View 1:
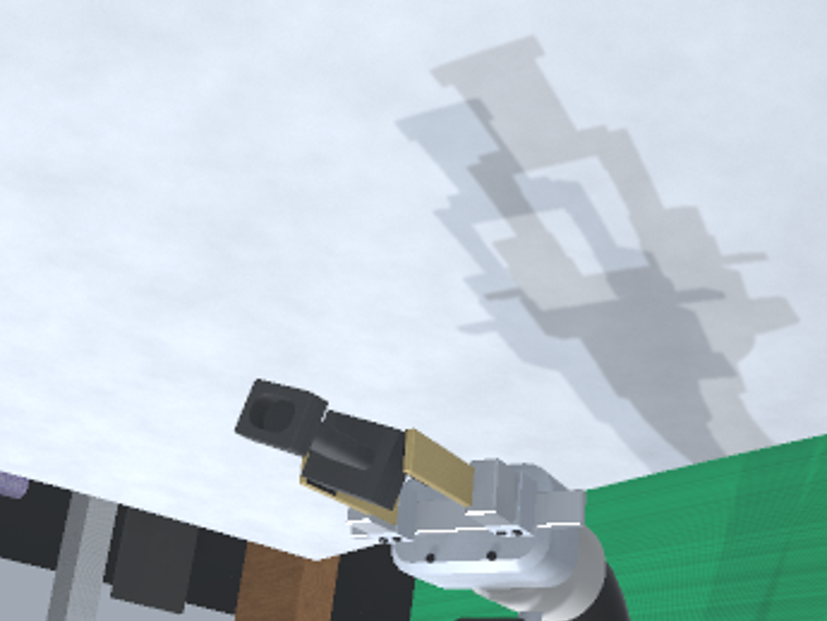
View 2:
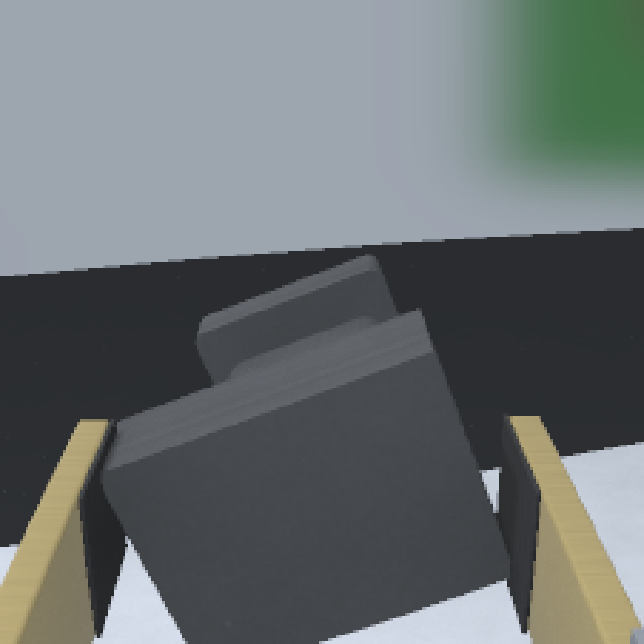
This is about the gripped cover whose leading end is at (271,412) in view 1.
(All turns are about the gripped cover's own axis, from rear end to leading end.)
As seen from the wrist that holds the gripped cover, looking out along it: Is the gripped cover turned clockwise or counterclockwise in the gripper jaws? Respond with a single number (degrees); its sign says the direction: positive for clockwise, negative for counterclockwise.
-21
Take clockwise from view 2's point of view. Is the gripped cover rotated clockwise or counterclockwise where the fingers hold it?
Counterclockwise
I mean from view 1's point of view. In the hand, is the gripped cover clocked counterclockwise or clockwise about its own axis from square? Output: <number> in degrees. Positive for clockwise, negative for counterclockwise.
21
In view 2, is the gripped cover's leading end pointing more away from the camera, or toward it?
Away
